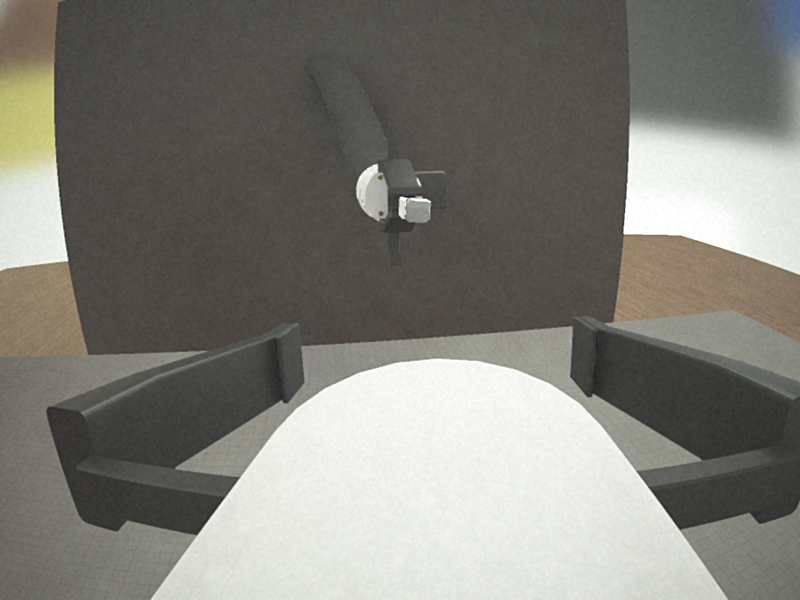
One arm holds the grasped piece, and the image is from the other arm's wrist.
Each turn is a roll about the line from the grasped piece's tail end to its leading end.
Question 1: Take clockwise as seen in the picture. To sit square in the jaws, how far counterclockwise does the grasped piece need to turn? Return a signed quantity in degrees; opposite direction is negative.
4.2
